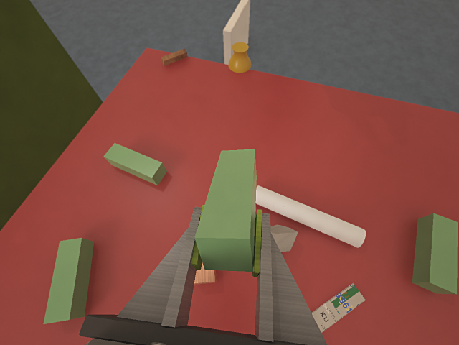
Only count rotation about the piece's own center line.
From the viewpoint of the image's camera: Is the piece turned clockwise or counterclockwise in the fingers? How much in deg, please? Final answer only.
8 degrees counterclockwise

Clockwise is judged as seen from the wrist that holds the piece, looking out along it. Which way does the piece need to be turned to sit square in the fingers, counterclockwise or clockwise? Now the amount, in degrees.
8 degrees clockwise

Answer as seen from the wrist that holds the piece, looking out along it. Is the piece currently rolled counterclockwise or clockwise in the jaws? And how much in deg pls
8 degrees counterclockwise

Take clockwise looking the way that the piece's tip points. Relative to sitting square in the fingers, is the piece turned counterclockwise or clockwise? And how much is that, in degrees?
8 degrees counterclockwise

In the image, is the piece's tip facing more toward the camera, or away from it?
away
